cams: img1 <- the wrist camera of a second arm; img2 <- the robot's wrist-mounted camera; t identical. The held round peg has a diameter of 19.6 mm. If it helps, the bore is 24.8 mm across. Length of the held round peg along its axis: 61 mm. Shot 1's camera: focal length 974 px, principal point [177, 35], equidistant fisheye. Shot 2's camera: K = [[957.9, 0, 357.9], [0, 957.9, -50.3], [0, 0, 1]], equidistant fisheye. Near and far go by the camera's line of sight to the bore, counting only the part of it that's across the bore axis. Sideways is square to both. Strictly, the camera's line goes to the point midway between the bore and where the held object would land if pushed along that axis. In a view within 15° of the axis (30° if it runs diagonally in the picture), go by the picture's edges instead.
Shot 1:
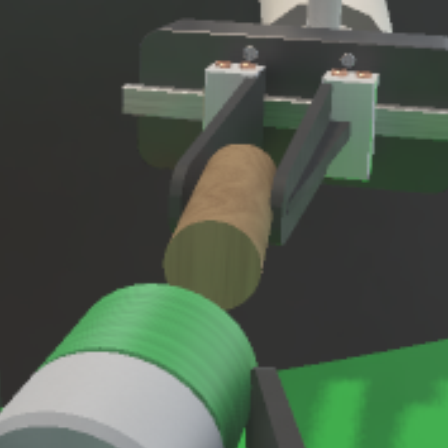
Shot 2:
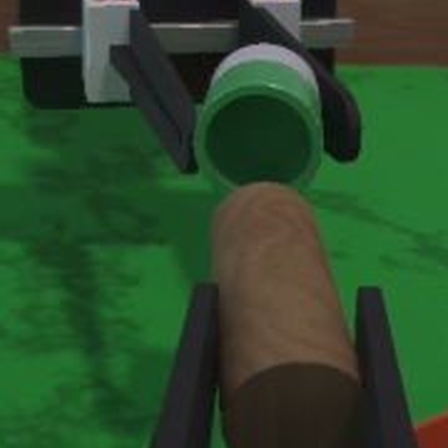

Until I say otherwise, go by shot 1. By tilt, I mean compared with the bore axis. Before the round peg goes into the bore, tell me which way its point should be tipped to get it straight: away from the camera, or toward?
Away
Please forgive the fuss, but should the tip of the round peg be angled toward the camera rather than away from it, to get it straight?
No
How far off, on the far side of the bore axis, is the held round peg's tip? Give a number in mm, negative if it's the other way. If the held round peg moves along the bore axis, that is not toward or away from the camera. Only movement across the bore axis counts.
2
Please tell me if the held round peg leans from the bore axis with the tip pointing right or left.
right
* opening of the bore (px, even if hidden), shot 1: [163, 370]
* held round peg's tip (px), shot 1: [212, 266]
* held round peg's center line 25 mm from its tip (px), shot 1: [226, 225]
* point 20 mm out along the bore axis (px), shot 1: [195, 318]
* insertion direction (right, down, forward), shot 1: [-0.26, 0.14, -0.96]
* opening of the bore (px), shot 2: [258, 146]
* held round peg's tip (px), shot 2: [263, 231]
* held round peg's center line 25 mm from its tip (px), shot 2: [274, 295]
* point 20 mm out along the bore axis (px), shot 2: [254, 177]
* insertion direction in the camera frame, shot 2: [-0.06, -0.13, 0.99]
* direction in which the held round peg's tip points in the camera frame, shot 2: [-0.16, -0.14, 0.98]
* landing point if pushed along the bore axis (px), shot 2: [270, 149]
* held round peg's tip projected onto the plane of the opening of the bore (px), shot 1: [145, 371]
